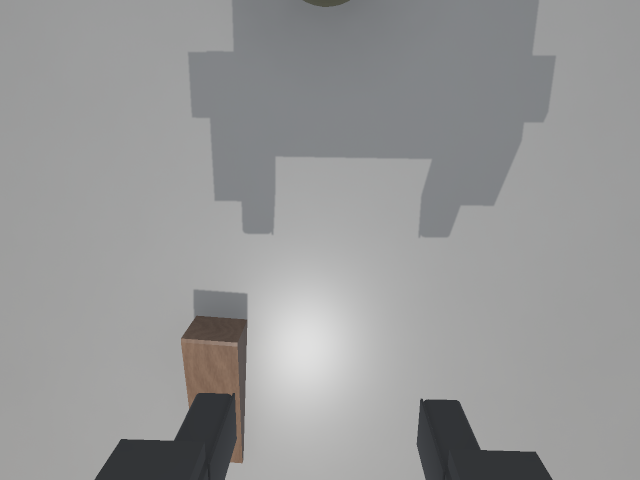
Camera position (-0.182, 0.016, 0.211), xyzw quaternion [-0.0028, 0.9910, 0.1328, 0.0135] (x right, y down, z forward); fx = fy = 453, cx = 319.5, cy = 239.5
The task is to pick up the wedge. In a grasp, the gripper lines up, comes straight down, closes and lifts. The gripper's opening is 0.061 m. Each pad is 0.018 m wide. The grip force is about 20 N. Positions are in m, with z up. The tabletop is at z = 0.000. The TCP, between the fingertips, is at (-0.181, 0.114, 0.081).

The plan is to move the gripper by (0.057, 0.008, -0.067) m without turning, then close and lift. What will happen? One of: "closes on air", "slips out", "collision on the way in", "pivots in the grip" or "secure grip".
secure grip

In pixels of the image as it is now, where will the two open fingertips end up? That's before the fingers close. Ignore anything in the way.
(148, 341) and (273, 344)

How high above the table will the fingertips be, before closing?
0.014 m
